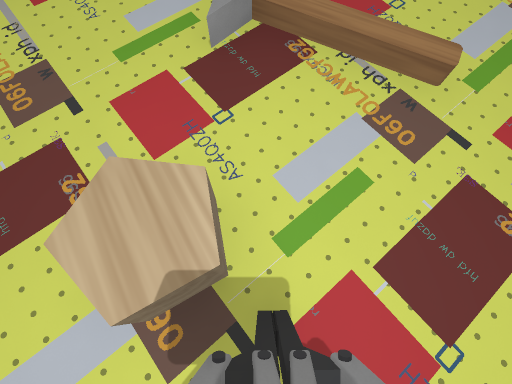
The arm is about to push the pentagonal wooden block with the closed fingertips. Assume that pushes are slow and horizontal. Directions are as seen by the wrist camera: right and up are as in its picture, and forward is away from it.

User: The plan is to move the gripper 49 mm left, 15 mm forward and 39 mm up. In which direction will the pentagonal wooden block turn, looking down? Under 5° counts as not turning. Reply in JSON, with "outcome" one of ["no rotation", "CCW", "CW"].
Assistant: {"outcome": "CCW"}

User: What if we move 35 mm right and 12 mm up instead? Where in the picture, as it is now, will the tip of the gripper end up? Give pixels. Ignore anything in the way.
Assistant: (345, 297)
